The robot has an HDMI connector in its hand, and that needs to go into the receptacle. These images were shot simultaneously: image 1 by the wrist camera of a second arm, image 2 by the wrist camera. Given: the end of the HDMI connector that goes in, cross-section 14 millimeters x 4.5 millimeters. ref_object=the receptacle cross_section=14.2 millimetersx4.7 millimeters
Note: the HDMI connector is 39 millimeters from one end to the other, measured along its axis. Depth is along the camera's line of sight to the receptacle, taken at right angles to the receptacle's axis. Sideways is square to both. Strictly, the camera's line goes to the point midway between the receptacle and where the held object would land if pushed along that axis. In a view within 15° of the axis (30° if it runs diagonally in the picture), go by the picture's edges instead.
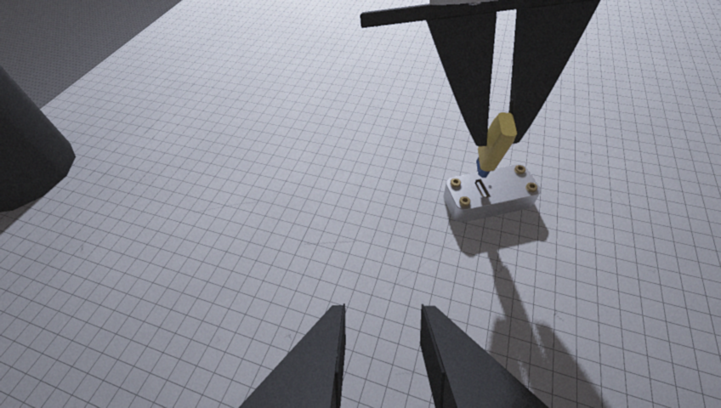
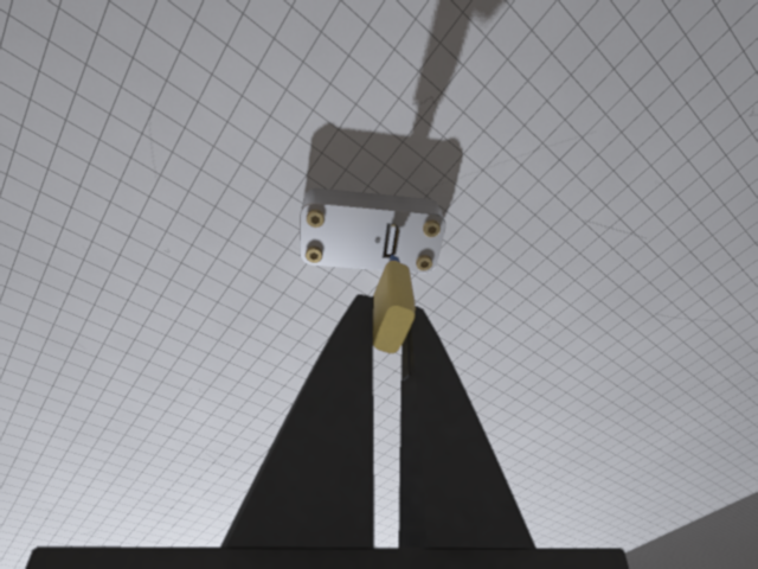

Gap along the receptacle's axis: 10.1 mm
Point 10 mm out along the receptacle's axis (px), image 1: (485, 177)
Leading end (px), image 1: (480, 168)
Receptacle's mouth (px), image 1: (481, 188)
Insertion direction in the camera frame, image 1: [0.06, 0.60, 0.80]
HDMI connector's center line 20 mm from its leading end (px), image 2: (391, 299)

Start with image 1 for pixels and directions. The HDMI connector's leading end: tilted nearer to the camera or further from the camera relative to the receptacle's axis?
Further

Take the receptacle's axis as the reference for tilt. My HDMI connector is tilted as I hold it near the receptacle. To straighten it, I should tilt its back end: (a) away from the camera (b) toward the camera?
a

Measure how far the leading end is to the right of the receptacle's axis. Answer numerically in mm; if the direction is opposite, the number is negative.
-4.1

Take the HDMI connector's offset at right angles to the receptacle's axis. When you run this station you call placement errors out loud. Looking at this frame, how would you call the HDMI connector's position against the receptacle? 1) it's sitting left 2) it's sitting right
1

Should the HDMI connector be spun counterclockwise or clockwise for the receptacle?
Counterclockwise

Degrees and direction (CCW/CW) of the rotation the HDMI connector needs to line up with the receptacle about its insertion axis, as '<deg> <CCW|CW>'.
14 CCW
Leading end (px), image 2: (390, 273)
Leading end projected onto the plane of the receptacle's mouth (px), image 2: (388, 258)

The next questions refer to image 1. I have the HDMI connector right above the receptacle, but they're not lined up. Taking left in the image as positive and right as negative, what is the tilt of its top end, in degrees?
-9°

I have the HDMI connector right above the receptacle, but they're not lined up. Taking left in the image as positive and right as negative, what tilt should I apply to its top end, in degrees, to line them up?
9°
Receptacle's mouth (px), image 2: (391, 241)
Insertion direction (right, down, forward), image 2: [-0.07, -0.58, 0.81]

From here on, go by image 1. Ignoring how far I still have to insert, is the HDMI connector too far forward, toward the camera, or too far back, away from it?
It's too far back.

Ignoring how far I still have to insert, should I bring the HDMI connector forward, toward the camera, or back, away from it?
I should bring it forward.
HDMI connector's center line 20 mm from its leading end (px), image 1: (493, 147)
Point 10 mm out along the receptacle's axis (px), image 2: (393, 255)
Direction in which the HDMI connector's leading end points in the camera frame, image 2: [-0.02, -0.43, 0.90]
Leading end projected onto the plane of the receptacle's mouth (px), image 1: (477, 179)
